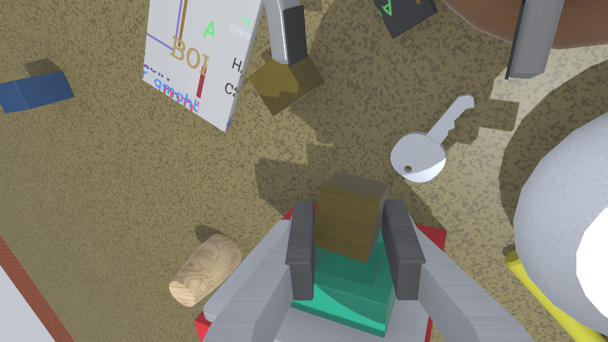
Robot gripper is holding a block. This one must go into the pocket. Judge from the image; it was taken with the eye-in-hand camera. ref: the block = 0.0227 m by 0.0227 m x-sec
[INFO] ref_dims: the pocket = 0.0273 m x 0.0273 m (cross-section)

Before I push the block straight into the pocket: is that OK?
Not yet. Swing the block's tail end 10° to the left and 11° nearer to the camera, pivoting on its leading end. Then guide it straight in.

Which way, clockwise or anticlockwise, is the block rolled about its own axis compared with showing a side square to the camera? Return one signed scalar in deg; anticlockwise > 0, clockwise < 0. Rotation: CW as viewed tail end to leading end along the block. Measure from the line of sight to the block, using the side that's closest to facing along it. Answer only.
-11

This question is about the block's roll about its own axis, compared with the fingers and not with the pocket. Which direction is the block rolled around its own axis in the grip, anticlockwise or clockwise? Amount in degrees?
clockwise, 19°

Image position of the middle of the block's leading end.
(346, 242)

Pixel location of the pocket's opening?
(346, 251)

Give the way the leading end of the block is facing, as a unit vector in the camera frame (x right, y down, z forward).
[-0.14, 0.95, 0.29]

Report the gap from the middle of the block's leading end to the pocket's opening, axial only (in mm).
5.8 mm

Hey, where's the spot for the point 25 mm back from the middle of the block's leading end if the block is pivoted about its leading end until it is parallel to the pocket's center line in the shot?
(345, 190)

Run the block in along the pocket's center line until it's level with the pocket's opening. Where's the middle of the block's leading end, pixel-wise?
(346, 253)
